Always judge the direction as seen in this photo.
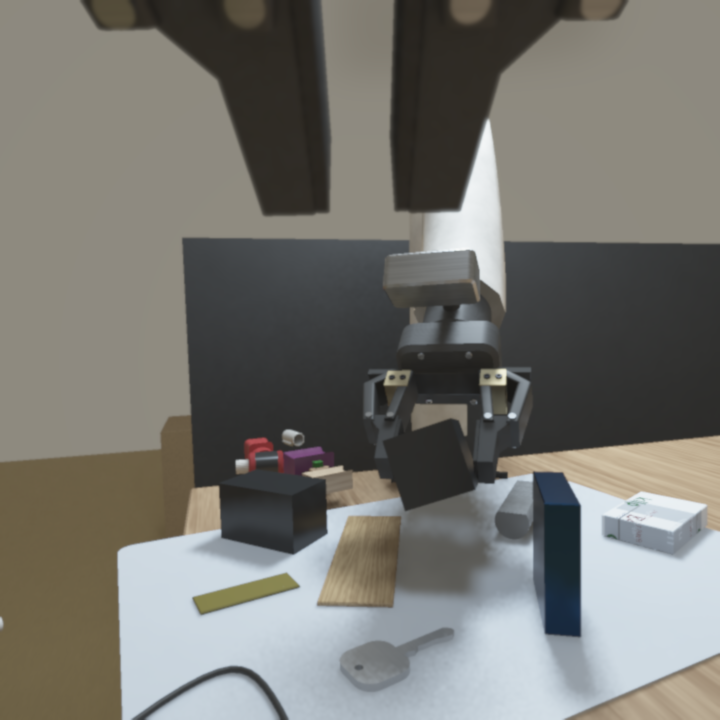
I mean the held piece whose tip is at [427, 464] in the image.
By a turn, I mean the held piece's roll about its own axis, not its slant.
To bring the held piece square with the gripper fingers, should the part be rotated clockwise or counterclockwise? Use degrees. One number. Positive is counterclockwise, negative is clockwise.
-19

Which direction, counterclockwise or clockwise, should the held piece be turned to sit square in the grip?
clockwise
